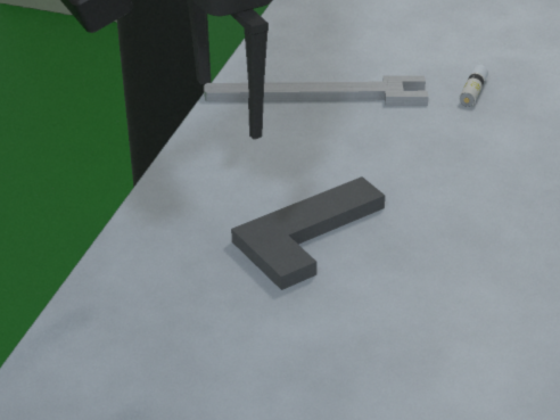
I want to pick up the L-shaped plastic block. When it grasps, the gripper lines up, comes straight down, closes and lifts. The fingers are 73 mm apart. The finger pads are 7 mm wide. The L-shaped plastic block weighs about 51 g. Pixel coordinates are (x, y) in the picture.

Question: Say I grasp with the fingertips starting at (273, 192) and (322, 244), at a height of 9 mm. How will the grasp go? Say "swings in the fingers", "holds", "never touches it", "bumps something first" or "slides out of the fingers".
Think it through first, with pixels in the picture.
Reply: Way in: clear.
The fingers overlap it by 3 mm from their tips.
Width at the pads: 29 mm
Once gripped, the pads press on it head-on.
Weight: about 51 g
Center of mass: (304, 228), 9 mm horizontally from the middle of where it's gripped
The pads can hold that.
Answer: holds
